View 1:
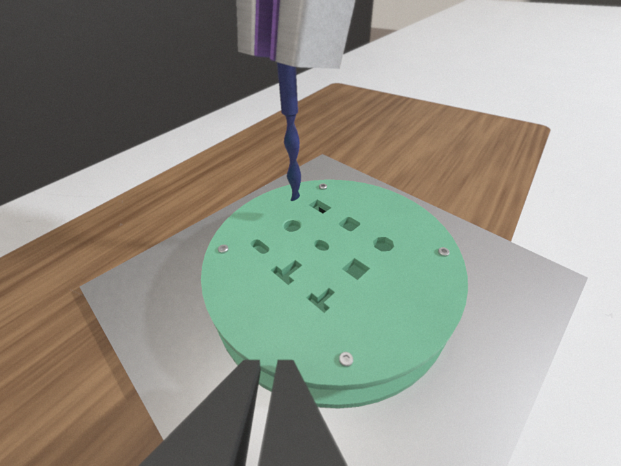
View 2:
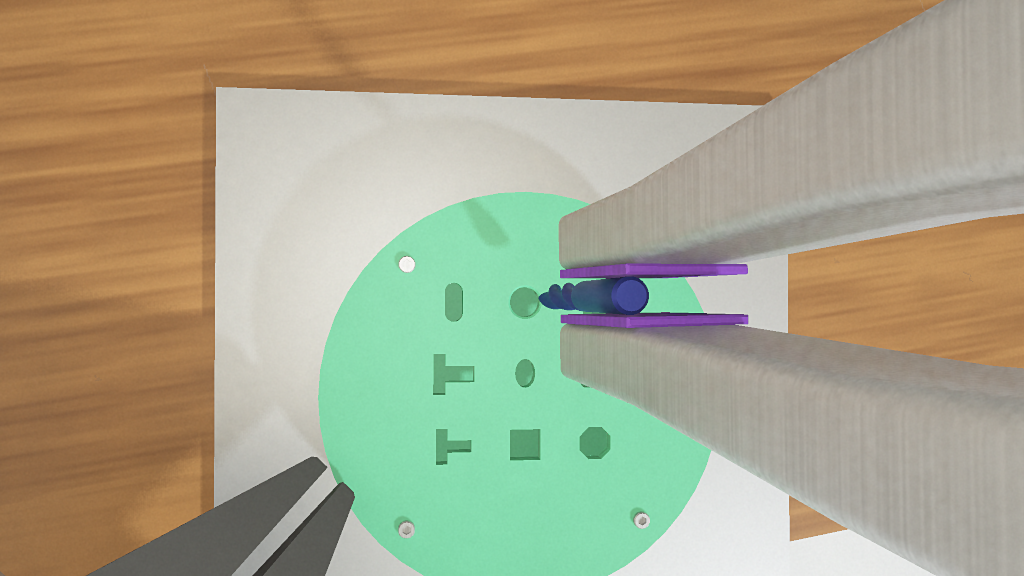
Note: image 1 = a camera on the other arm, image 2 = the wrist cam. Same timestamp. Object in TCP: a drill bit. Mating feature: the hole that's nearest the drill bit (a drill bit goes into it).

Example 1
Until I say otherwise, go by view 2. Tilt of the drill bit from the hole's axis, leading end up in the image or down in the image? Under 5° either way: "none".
none
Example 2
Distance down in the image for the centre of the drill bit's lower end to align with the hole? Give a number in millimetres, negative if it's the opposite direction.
1.5
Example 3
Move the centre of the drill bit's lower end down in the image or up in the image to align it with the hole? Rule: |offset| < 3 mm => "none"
none
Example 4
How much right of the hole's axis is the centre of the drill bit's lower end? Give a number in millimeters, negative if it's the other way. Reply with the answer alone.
4.7
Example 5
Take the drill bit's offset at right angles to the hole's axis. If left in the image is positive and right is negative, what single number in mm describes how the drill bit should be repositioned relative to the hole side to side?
+4.7 mm
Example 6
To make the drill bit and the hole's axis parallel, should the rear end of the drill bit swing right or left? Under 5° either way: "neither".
neither
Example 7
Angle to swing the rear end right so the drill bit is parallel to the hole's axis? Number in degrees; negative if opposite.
-1
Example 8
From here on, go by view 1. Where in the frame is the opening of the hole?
(291, 225)
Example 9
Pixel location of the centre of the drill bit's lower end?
(295, 197)
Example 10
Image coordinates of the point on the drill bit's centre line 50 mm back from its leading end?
(287, 83)
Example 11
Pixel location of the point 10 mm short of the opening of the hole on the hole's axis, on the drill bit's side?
(290, 209)
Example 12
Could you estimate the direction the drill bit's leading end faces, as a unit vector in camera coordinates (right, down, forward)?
[0.02, 0.73, 0.69]
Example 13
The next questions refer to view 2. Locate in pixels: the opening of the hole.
(525, 302)
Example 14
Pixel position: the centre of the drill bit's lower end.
(550, 296)
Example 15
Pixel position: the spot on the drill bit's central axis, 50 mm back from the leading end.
(598, 296)
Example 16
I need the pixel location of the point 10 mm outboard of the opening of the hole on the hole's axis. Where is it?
(530, 302)
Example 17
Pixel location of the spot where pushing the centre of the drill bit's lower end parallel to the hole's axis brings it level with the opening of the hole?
(541, 296)
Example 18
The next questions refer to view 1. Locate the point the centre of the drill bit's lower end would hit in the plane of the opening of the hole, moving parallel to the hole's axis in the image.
(296, 219)
